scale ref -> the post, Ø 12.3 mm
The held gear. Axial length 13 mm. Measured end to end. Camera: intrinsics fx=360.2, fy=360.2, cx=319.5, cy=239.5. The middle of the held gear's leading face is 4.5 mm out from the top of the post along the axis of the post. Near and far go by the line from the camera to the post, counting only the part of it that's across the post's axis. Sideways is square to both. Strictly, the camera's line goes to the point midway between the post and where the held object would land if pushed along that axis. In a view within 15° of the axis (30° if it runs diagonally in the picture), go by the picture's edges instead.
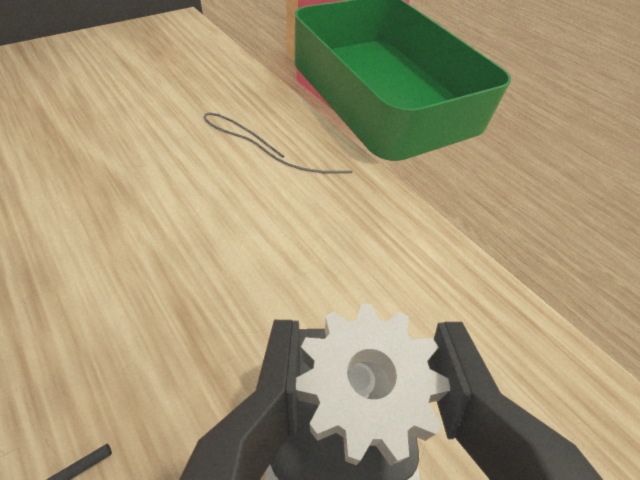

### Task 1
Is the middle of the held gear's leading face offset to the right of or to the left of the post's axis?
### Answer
Right
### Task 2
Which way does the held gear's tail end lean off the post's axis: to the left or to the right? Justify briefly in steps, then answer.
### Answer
Leading end at [367, 384]
10 mm back along its center line: [370, 376]
If it were straight, that would be at [372, 376]
The difference has a component of 1.8 px to the left
At about 3.26 px/mm, that's 1.8 / 3.26 = 0.6 mm
Its tail end leans asin(0.6 / 10) = 3° that way, so its leading end points to the right
So: Left
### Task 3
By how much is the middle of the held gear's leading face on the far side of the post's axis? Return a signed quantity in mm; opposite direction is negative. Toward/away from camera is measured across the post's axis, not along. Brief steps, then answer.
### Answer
Leading end at [367, 384], post at [359, 377]
Gap along the axis ≈ 4.5 mm
Pushed straight on, it lands at [365, 388]
Its miss has a component of 5.0 px nearer to the camera
Scale that way ≈ 2.75 px/mm
Offset = 5.0 / 2.75 = 1.8 mm
So: -1.8
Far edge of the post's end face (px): [364, 368]
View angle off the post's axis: 19°
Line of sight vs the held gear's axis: 17°
